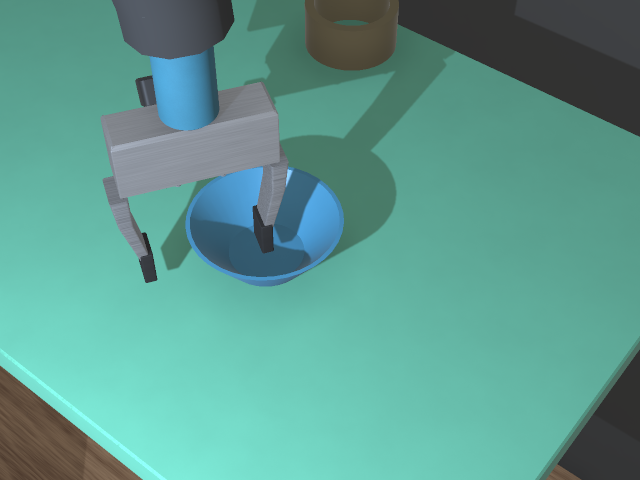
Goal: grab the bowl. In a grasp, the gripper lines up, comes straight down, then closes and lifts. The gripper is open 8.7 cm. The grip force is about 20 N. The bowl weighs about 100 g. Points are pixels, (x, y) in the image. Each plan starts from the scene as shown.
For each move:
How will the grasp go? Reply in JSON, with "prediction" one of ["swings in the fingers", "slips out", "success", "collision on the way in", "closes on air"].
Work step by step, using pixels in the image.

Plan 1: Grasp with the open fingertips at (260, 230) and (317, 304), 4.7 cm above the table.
Way in: clear.
Between the pads: nothing. They close 0.4 cm short of it.
Answer: {"prediction": "closes on air"}

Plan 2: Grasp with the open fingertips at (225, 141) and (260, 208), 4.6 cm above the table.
Way in: clear.
Between the pads: nothing. They close 0.3 cm short of it.
Answer: {"prediction": "closes on air"}
